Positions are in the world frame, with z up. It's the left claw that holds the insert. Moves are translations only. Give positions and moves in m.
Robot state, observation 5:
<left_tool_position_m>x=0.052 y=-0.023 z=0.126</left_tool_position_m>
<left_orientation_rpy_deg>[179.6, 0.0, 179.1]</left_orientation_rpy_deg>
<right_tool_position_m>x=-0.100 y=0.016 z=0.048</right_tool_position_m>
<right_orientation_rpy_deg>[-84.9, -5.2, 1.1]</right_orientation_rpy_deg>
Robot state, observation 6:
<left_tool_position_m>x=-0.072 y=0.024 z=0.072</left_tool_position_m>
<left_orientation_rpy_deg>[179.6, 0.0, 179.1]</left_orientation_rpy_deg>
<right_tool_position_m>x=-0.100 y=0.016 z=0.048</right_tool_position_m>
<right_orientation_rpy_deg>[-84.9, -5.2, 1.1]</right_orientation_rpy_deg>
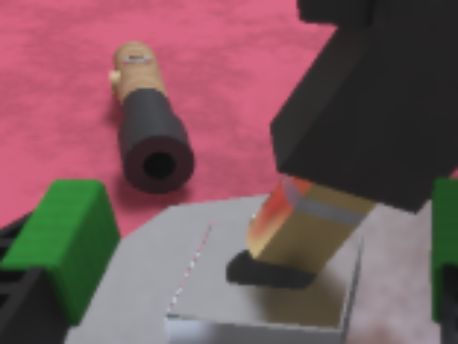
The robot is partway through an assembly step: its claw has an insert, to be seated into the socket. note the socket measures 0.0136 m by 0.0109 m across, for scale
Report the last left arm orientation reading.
[179.6, 0.0, 179.1]
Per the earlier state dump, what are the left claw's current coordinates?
x=-0.072 y=0.024 z=0.072
